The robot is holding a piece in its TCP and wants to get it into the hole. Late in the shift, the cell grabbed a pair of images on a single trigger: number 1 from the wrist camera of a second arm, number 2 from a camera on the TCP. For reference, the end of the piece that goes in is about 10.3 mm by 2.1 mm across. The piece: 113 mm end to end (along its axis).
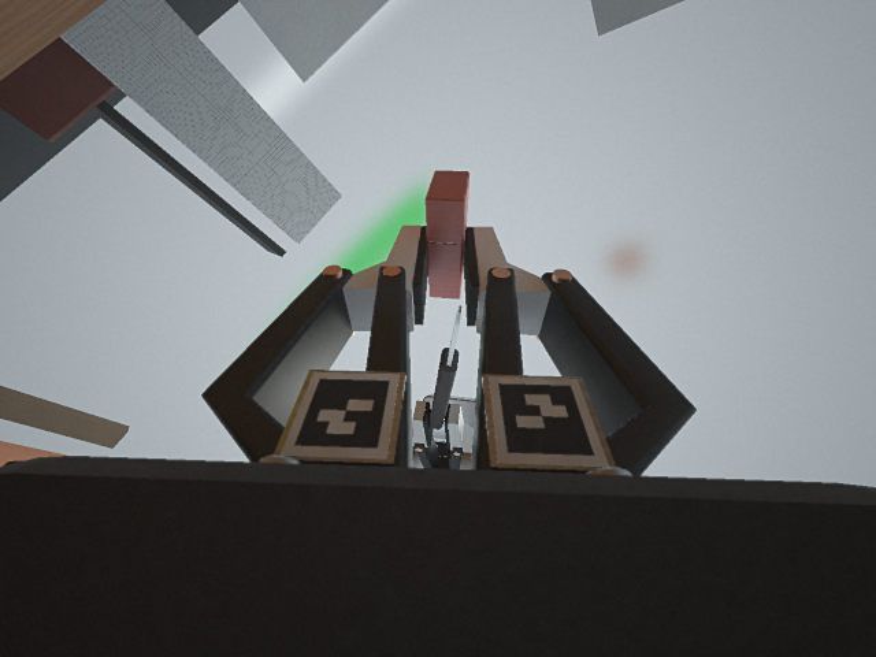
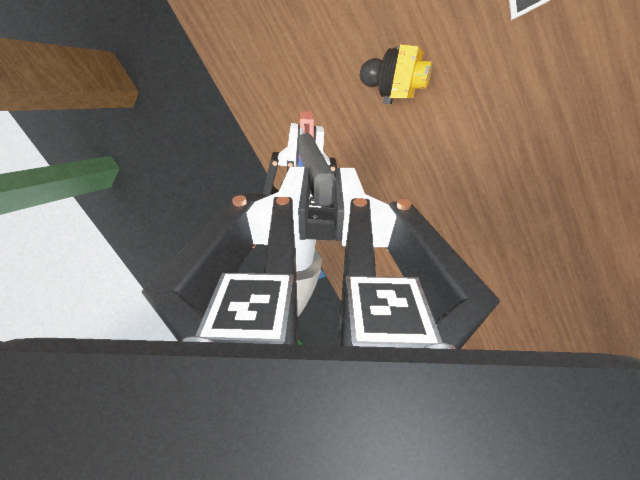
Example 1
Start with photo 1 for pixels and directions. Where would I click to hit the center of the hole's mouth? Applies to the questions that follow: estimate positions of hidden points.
[447, 280]
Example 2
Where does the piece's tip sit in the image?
[460, 308]
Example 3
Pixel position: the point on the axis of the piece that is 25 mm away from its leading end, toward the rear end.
[452, 343]
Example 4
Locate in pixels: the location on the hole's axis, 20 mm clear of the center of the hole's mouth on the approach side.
[447, 316]
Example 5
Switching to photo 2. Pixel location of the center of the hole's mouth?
[306, 131]
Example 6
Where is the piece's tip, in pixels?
[300, 132]
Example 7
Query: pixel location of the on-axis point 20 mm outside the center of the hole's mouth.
[307, 137]
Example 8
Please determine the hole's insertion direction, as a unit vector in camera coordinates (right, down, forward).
[-0.05, -0.59, 0.81]
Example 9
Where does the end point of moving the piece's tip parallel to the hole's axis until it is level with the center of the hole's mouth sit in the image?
[300, 127]
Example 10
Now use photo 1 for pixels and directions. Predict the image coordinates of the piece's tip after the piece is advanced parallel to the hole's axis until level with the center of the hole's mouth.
[462, 276]
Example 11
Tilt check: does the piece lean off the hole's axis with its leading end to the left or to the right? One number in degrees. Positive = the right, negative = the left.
6.2
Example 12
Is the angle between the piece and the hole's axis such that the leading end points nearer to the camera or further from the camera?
nearer
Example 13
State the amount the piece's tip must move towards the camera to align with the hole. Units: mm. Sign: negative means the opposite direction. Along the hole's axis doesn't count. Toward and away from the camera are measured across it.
2.9
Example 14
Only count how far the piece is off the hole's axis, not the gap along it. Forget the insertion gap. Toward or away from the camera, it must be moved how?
Toward the camera
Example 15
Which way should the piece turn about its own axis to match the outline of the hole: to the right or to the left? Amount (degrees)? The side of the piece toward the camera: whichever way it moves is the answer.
left, 0.1°
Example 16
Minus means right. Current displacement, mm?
-5.5 mm
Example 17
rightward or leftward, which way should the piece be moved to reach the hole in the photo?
leftward
